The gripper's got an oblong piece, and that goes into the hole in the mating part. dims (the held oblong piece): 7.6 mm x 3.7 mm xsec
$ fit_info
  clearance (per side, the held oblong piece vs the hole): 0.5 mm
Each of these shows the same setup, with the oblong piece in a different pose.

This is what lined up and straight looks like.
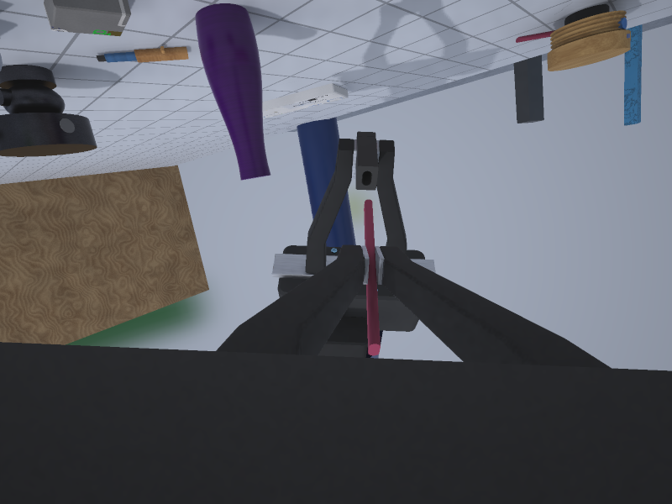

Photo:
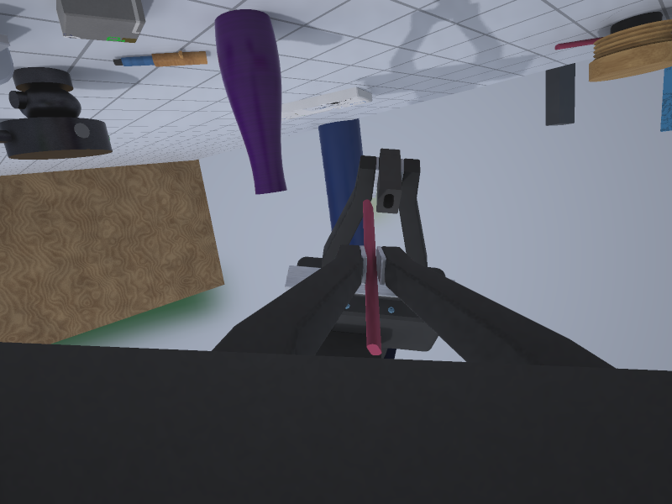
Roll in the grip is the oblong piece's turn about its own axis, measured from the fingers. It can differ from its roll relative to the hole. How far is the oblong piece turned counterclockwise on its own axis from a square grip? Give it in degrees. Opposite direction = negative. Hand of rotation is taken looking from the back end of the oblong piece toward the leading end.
23
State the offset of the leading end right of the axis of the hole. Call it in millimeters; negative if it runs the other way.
-10
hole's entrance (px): (388, 201)

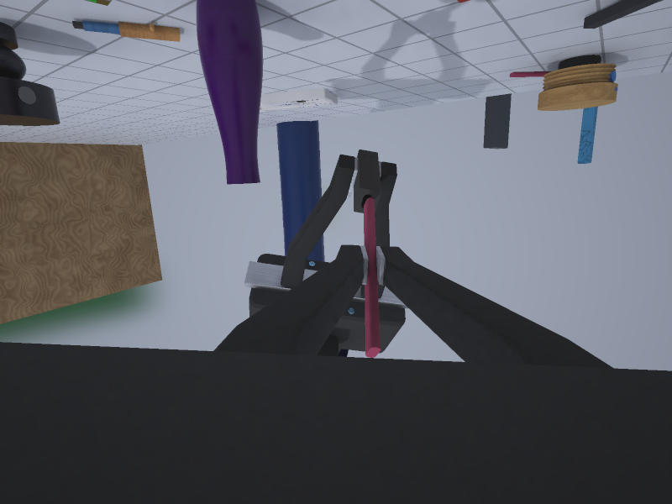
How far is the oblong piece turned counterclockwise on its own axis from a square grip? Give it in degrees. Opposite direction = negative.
-13
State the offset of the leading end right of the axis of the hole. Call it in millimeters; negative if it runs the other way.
1
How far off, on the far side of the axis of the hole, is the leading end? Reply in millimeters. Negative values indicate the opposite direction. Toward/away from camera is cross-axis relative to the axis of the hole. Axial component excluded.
-2
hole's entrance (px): (367, 201)

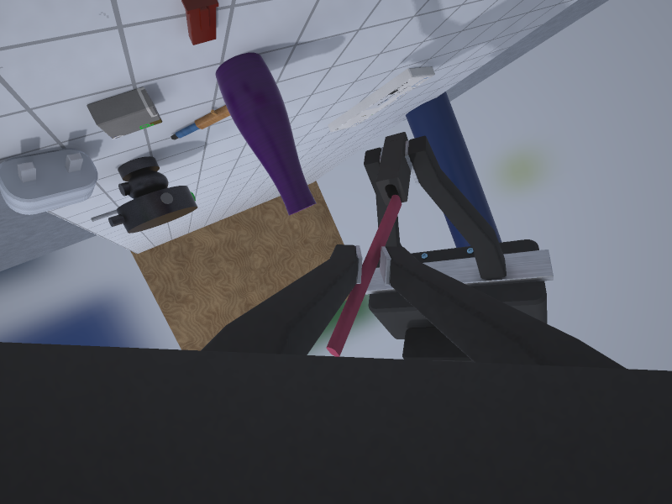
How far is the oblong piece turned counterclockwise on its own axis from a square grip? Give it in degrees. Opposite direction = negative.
22
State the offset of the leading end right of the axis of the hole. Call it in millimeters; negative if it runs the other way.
3
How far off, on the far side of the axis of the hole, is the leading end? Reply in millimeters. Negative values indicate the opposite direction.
4
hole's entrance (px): (391, 191)

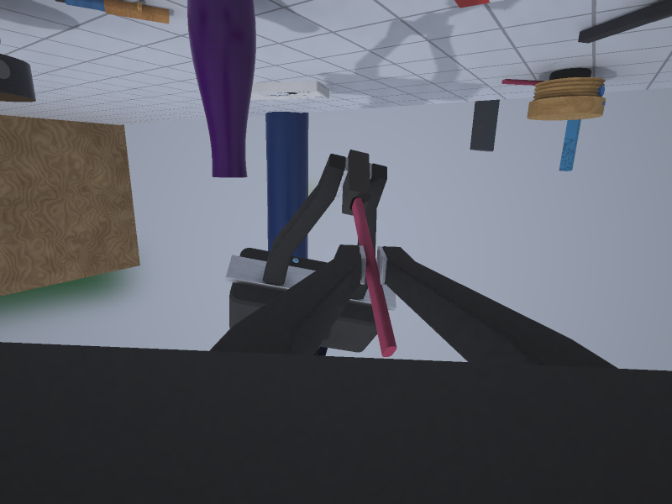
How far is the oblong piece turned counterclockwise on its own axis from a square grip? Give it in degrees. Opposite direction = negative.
-13
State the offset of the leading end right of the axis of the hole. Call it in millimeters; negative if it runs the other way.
0
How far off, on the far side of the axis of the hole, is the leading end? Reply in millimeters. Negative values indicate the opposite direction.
-1
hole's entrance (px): (355, 204)

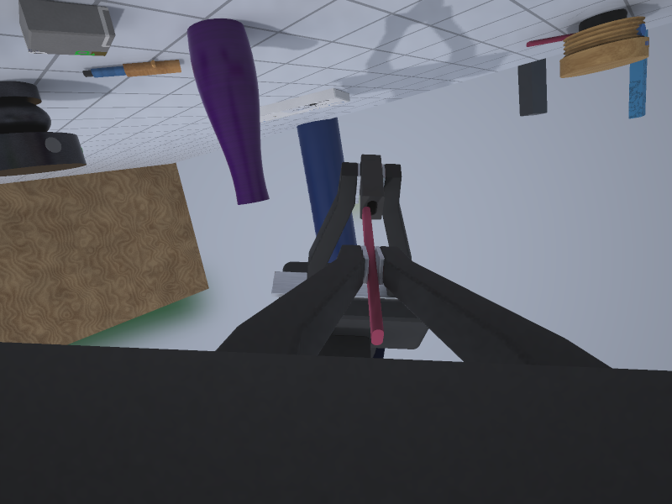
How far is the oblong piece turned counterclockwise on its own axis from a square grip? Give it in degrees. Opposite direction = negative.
0
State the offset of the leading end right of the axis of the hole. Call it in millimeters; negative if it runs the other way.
-3
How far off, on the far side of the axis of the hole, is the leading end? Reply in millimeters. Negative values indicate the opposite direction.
2
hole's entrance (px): (372, 208)

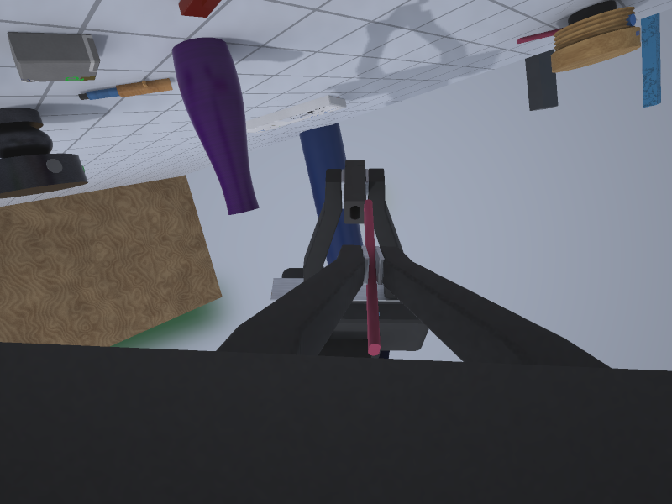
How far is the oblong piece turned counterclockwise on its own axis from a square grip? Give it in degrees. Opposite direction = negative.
0
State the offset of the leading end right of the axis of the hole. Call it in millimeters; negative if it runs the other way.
6
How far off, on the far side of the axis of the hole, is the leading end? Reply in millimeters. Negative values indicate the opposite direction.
-6
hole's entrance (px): (355, 212)

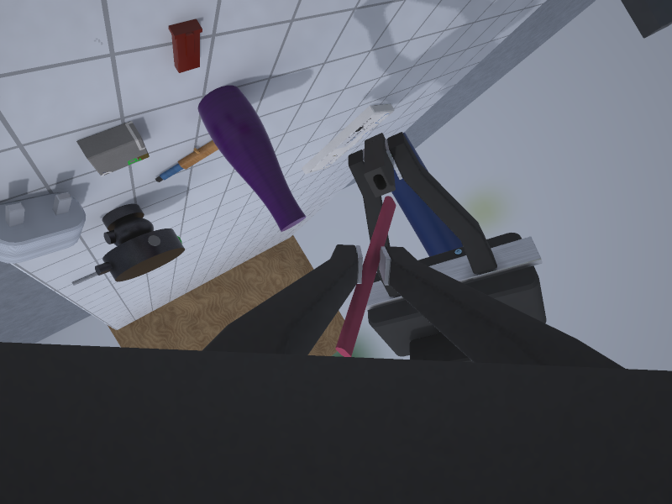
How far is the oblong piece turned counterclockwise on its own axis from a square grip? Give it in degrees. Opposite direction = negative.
32
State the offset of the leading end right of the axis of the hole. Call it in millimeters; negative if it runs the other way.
4
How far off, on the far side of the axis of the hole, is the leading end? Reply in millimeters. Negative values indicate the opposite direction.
5
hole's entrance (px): (379, 182)
